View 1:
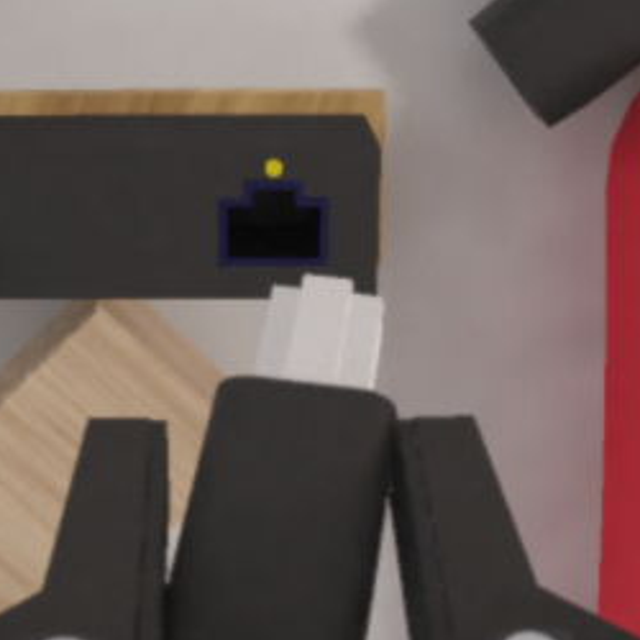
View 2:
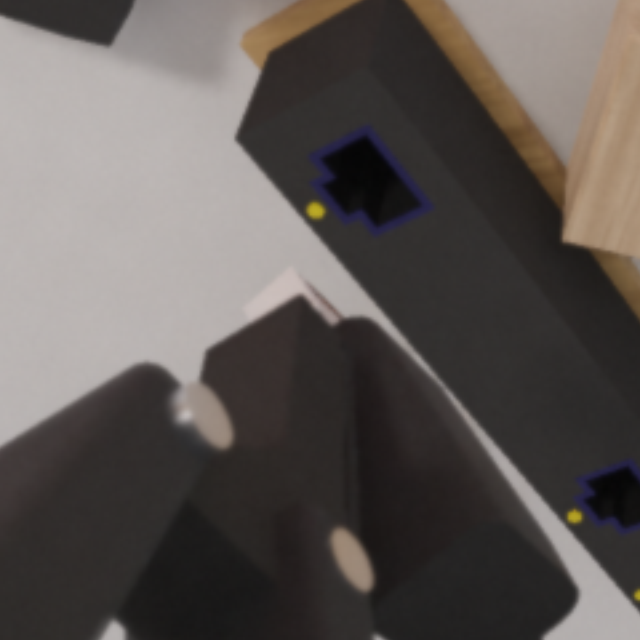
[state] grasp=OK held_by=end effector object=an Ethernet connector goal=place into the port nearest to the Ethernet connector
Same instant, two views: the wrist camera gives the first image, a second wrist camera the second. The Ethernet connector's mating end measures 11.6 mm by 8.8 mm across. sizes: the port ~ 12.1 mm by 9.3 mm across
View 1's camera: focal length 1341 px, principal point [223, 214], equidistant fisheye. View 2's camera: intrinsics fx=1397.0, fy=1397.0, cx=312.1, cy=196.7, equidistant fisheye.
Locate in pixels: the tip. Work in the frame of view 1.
[328, 310]
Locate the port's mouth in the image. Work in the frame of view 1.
[273, 232]
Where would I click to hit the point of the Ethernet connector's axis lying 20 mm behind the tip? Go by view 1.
[299, 463]
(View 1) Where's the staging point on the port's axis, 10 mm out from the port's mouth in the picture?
[276, 257]
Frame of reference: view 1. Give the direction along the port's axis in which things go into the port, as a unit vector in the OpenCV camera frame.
[0.00, -0.28, 0.96]
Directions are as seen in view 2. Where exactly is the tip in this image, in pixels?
[299, 317]
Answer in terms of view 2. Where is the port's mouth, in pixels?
[371, 181]
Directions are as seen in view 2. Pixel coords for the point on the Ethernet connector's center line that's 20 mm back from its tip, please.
[369, 431]
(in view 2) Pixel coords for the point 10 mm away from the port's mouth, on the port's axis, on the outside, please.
[359, 232]
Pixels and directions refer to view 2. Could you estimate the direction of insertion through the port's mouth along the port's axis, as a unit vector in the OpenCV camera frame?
[0.18, -0.59, 0.78]
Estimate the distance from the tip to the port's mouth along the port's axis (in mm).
29.5
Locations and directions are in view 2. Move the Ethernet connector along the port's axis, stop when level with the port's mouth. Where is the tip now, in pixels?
[345, 154]
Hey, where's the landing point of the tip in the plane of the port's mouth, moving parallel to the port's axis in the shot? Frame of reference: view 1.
[311, 229]
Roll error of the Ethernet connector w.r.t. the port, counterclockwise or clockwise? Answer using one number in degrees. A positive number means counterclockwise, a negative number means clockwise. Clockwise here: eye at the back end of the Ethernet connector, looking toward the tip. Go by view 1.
-0.2
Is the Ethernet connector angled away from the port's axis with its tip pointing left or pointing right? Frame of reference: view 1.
right
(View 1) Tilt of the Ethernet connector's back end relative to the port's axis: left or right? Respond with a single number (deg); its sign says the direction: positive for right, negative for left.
-15.5
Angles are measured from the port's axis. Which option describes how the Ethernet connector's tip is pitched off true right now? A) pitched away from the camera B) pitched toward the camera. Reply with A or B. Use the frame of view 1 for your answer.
B
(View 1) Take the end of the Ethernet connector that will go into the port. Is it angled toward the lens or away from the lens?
Toward the lens
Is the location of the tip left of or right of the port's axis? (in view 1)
right
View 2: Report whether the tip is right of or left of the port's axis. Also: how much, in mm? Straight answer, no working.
3.9 mm left
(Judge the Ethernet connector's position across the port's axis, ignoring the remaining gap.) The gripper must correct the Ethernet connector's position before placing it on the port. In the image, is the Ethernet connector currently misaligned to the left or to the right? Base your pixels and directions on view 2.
To the left
